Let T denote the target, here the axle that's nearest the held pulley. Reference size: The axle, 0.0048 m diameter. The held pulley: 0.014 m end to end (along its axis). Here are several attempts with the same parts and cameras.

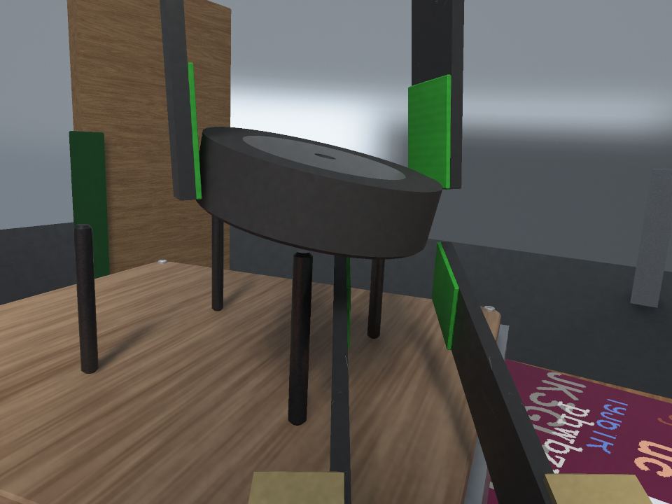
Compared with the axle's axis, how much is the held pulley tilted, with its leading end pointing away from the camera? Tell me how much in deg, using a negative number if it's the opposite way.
6.6

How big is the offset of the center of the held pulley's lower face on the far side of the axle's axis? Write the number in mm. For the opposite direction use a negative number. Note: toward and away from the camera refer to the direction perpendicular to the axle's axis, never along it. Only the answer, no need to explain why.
0.1
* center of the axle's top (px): [303, 251]

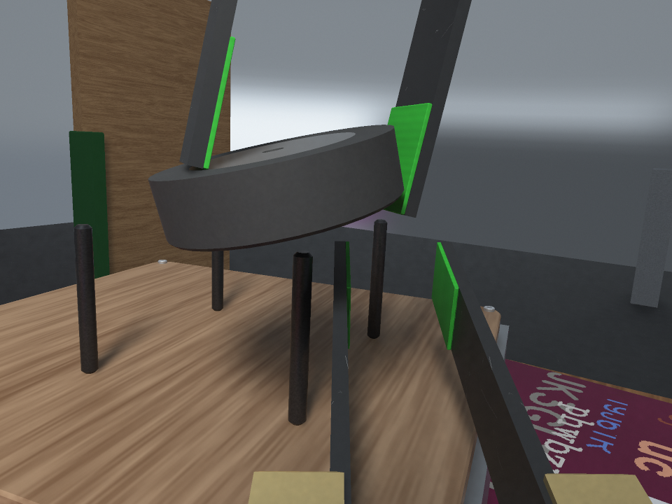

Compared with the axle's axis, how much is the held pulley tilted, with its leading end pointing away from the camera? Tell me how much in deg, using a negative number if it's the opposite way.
4.8

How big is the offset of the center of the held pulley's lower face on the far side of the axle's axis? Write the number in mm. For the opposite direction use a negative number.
-1.4
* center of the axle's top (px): [303, 251]

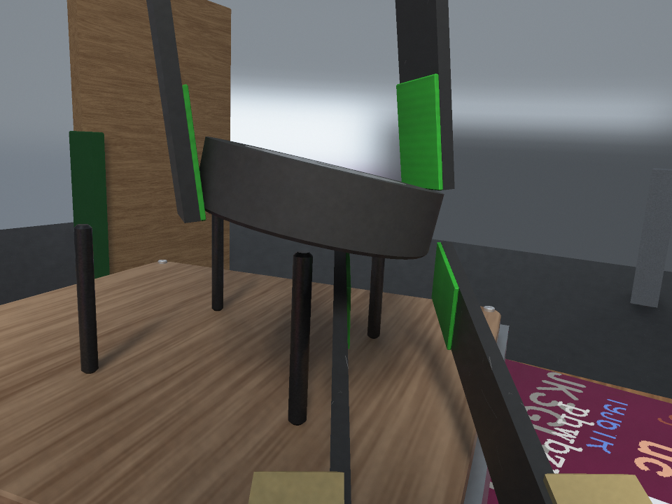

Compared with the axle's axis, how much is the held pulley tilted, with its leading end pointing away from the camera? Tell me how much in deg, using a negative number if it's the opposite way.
-0.6

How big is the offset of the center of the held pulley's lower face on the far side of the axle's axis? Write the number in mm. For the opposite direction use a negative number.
-1.3
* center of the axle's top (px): [303, 251]

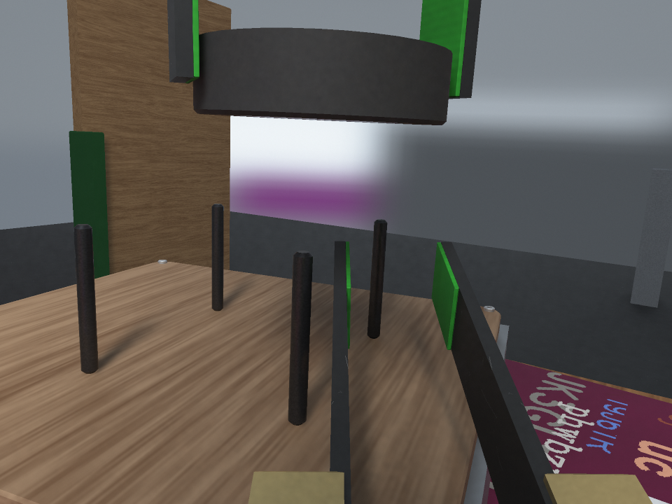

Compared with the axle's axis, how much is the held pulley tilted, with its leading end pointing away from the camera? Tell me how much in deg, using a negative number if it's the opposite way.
2.3

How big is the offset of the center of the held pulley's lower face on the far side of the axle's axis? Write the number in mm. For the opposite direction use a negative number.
-2.5
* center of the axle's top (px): [303, 251]

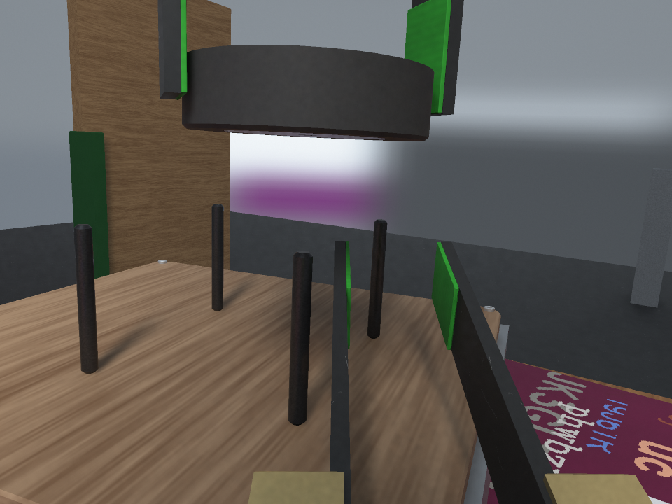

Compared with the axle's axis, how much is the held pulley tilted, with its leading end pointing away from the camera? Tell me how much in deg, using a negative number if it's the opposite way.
-0.1

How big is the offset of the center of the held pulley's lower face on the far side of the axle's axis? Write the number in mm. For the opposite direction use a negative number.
0.0
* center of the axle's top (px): [303, 251]

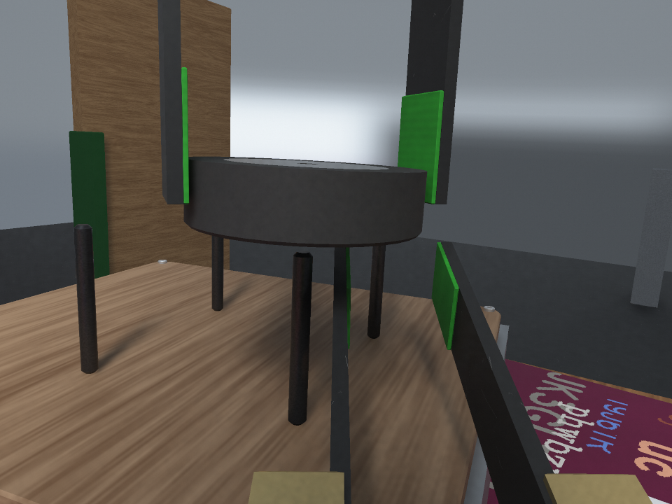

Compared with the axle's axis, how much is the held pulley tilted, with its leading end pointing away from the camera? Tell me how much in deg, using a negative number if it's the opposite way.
0.1

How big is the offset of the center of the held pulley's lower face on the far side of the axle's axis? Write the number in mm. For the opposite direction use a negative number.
0.0
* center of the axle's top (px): [303, 251]

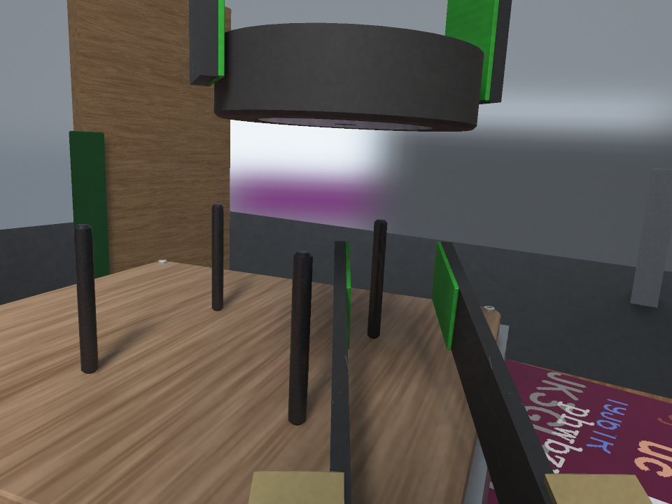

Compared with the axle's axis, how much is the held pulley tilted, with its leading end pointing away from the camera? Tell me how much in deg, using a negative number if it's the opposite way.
0.0

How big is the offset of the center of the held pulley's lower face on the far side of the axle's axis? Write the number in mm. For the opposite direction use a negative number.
-7.1
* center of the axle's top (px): [303, 251]

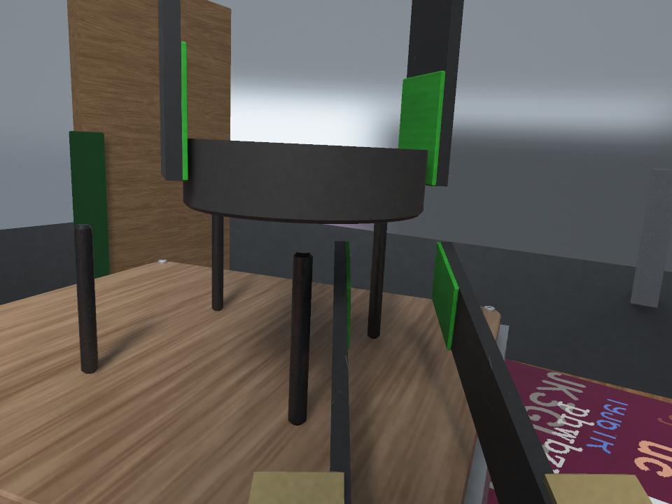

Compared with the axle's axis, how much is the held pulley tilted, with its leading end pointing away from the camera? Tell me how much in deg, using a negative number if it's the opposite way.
0.0

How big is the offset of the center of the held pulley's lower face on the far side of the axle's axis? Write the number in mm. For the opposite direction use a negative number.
0.0
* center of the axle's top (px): [303, 251]
